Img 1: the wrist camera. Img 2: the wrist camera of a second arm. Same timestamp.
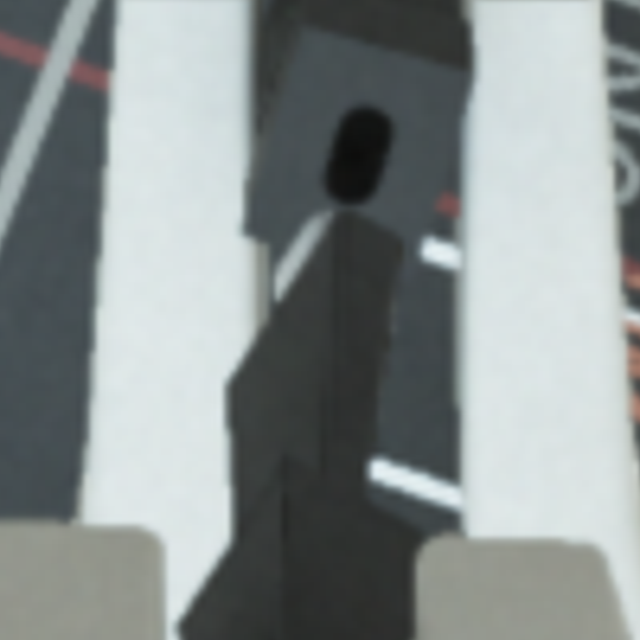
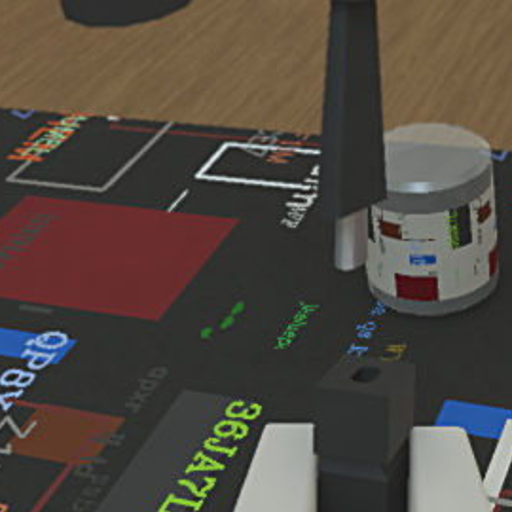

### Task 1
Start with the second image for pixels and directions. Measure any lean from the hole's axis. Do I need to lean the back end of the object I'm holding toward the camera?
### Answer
No.
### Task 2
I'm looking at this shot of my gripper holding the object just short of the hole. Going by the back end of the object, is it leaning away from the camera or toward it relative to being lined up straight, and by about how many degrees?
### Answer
Toward the camera, 3°
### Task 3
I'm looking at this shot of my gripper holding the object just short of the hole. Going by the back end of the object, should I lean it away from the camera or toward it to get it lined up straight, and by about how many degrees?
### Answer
Away from the camera, 3°
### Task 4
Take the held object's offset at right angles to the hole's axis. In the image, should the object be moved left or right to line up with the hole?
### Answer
Right
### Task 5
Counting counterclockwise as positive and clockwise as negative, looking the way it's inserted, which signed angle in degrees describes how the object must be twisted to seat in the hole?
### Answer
15°
